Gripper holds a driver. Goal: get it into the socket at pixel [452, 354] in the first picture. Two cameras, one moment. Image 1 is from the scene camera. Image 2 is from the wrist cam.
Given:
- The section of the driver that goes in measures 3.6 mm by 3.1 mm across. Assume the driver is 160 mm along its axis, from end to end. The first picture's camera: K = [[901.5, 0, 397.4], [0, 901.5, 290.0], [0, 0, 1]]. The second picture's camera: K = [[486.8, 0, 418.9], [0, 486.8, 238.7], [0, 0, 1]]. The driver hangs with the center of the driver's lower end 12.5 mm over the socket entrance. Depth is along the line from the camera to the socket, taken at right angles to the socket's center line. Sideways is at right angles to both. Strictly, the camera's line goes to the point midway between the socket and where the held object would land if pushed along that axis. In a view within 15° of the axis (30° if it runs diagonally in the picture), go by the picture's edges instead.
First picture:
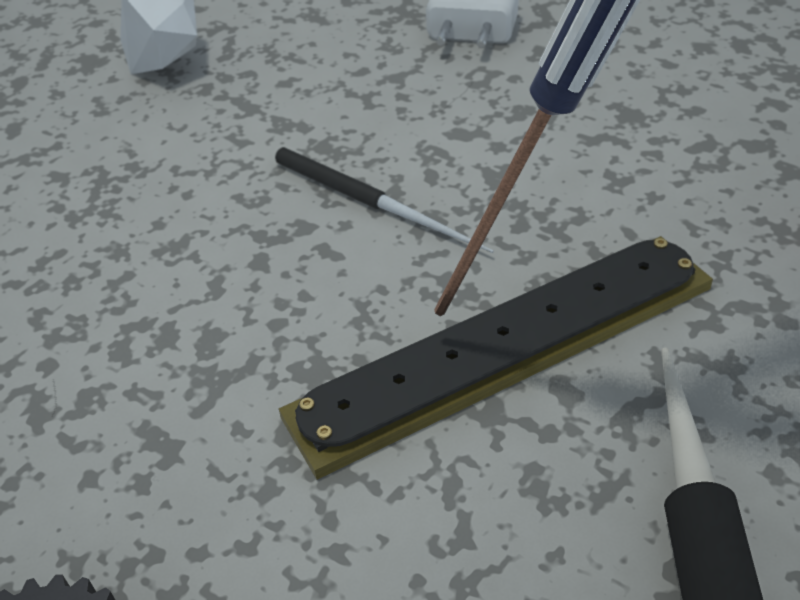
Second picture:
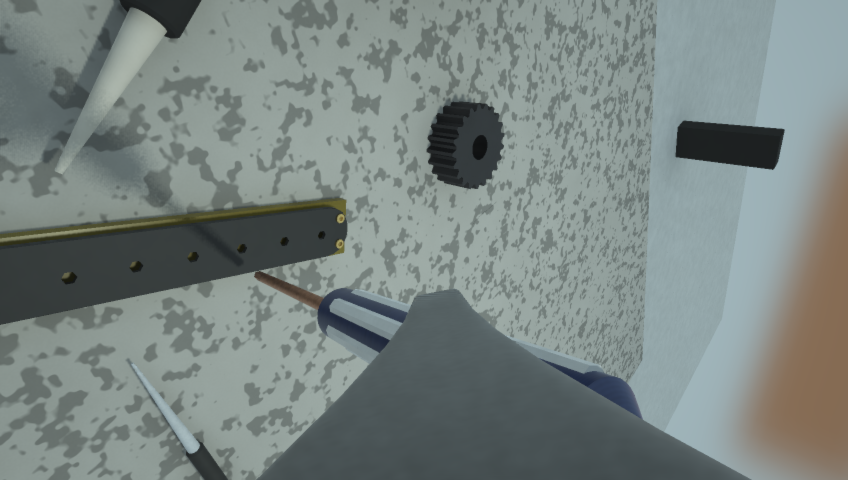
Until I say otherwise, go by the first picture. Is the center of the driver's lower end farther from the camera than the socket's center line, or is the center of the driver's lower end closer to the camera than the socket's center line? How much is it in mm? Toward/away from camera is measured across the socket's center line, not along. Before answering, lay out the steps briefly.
The first picture: leading end at (439, 312), socket at (452, 354)
The second picture: leading end at (258, 275), socket at (242, 248)
Let g be the gap along the axis, d the offset away from the first picture's camera, and s the offset to the right in the first picture
s ≈ -3.6 mm
In the first picture it looks 13.0 mm out along the axis: 0.67 g + 0.75 d + 0.01 s = 13.0
In the second picture it looks 6.0 mm across the axis (down is positive): 1.0 d + 0.09 s = 6.0
Solving: g = 12.4 mm, d = 6.3 mm
=> 6.3 mm farther
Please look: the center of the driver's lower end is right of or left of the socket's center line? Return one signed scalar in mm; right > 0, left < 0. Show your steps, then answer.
Leading end at (439, 312), socket at (452, 354)
Gap along the axis ≈ 12.5 mm
Pushed straight in, it lands at (440, 339)
Its miss has a component of 11.4 px left
Scale that way ≈ 3.18 px/mm
Offset = 11.4 / 3.18 = 3.6 mm
=> -3.6
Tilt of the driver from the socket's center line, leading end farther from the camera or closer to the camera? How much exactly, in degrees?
5° farther
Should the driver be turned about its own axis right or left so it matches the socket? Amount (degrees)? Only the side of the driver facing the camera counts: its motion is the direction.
9° left
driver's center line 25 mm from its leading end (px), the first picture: (467, 259)
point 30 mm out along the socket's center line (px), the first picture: (450, 285)
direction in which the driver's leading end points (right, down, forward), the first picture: [-0.29, 0.63, 0.72]
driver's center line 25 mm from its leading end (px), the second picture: (275, 283)
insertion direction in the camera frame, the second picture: [-0.72, -0.25, 0.64]
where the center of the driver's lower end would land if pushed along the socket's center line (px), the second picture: (242, 266)
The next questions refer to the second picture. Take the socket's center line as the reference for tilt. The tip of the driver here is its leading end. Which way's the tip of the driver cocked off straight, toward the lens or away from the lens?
Away
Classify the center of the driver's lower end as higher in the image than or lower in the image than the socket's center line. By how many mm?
5.9 mm lower
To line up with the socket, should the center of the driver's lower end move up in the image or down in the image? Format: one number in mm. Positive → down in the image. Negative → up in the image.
-5.9
